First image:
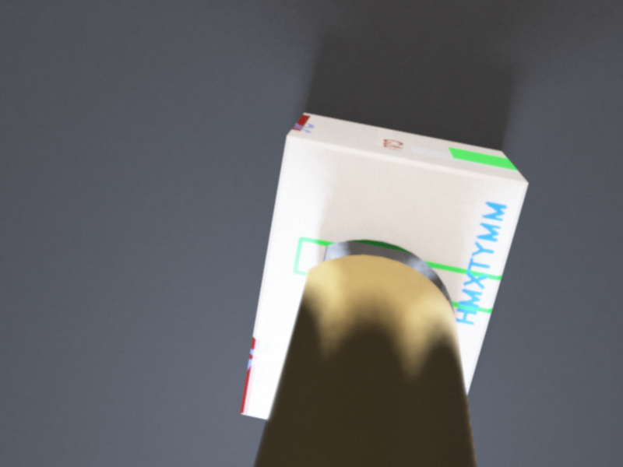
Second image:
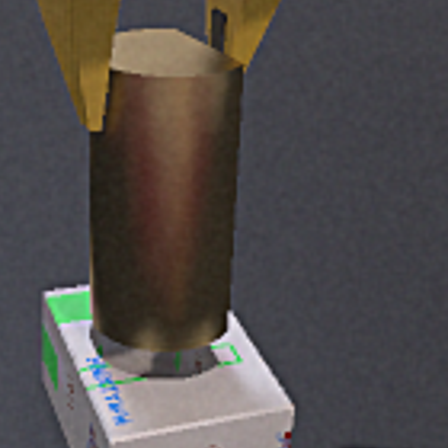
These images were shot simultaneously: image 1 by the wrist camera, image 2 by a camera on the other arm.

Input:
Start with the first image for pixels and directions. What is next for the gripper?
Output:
Swing the grasped object's back end 6° toward the camera, pivoting on its tip. Twist it 11° clockwise, as seen from its back end. Then push it straight in.
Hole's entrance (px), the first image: (363, 325)
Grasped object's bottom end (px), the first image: (363, 339)
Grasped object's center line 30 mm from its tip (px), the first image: (352, 449)
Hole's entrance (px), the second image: (161, 334)
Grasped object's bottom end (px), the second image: (162, 314)
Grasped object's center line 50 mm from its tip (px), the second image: (167, 120)
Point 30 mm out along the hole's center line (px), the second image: (168, 231)
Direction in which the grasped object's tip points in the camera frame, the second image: [-0.02, 0.89, 0.45]
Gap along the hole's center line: 0.006 m
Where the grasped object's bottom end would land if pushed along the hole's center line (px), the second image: (160, 334)
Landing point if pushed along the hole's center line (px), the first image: (363, 325)
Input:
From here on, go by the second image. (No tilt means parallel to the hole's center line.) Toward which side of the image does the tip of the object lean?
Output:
Right
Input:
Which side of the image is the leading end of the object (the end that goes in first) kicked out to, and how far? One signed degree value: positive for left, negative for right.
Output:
-2°
